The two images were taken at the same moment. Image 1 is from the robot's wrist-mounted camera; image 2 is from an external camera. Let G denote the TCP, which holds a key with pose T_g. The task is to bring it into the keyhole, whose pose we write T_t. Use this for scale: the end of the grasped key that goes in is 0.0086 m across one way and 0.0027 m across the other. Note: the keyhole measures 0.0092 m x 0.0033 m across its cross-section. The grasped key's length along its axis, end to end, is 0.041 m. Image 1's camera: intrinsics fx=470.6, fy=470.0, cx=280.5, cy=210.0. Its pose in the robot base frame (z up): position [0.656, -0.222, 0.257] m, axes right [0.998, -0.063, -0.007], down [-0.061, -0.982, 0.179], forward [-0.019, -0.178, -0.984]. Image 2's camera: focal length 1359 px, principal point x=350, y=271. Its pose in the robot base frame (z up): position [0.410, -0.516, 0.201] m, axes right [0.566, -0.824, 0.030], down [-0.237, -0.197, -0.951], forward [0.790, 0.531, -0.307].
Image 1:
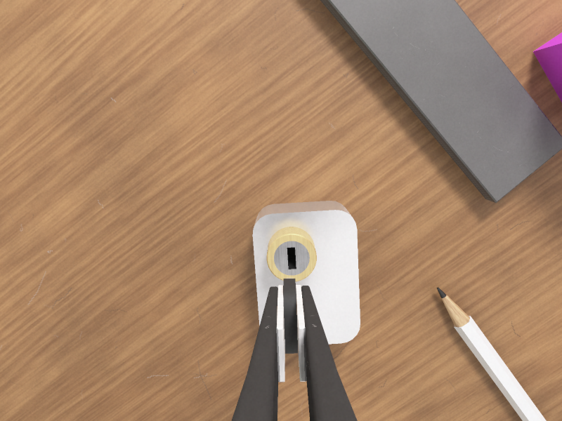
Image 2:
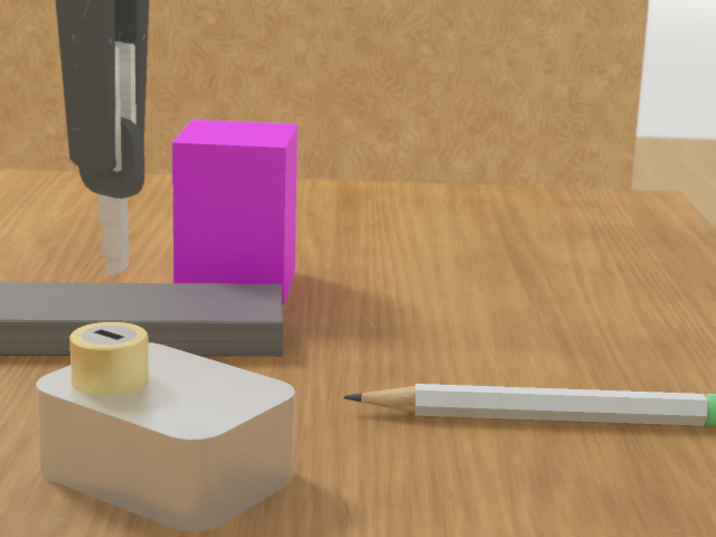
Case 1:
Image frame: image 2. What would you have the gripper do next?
Shift the key 1.6 mm left and 3.5 mm away from the camera. Then guide it straight in.
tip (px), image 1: x=289, y=281
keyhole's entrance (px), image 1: x=291, y=258
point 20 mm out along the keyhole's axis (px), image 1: x=292, y=273
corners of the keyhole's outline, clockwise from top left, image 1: x=287, y=247, x=295, y=247, x=296, y=268, x=288, y=269
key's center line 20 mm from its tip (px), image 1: x=290, y=301
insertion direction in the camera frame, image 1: [0.01, -0.18, 0.98]
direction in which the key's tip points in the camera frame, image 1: [0.01, -0.18, 0.98]
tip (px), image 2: x=113, y=273
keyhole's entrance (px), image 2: x=108, y=334
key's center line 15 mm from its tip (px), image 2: x=112, y=217
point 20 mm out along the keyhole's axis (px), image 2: x=107, y=263
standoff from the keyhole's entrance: 18.2 mm
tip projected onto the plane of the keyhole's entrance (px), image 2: x=115, y=339
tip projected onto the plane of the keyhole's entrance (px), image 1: x=288, y=267
